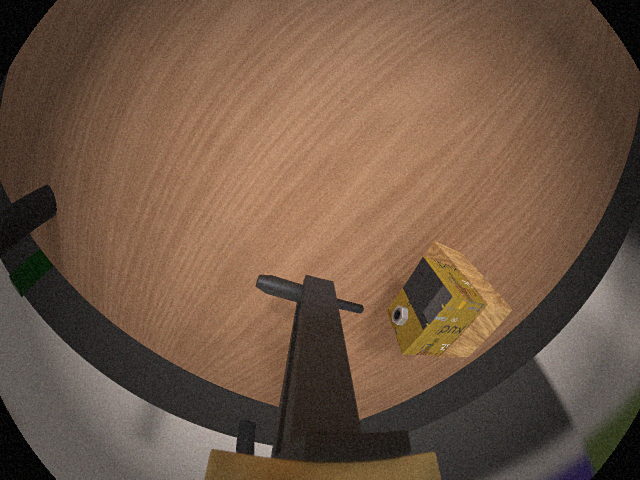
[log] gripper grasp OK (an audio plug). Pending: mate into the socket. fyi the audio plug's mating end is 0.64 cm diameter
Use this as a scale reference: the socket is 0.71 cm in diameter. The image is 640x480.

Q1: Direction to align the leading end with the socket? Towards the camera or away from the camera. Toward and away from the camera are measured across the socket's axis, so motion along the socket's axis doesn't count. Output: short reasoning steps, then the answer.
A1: Leading end at [361, 309], socket at [397, 314]
Gap along the axis ≈ 26.5 mm
Pushed straight in, it lands at [393, 315]
Its miss has a component of 3.6 px away from the camera
Scale that way ≈ 0.78 px/mm
Offset = 3.6 / 0.78 = 4.6 mm
Answer: Towards

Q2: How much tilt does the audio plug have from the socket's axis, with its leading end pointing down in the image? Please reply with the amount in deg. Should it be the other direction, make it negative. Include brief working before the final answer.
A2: Leading end at [361, 309]
50 mm back along its center line: [292, 291]
If it were straight, that would be at [290, 292]
The difference has a component of 1.9 px up in the image
At about 1.63 px/mm, that's 1.9 / 1.63 = 1.2 mm
Its tail end leans asin(1.2 / 50) = 1° that way, so its leading end points down in the image
Answer: +1

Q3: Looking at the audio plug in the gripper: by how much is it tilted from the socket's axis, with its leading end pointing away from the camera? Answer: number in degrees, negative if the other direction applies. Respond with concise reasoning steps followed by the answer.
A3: If it were straight, the audio plug would be seen about 64° from end-on
It's seen about 56° from end-on
Its tail end leans 64 - 56 = 8° towards the camera, so its leading end points away from the camera
Answer: +8

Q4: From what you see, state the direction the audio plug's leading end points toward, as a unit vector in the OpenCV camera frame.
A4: [0.88, 0.33, 0.33]

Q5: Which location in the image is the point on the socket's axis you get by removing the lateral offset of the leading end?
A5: [365, 308]
